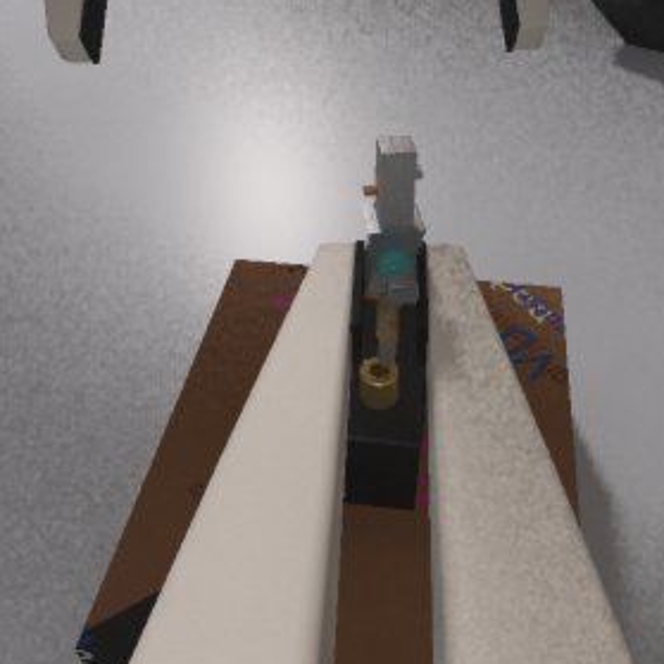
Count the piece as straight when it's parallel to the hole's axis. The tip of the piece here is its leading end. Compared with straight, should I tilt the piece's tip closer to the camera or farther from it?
Farther from the camera.

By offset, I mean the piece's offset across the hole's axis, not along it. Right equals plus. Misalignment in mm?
1 mm
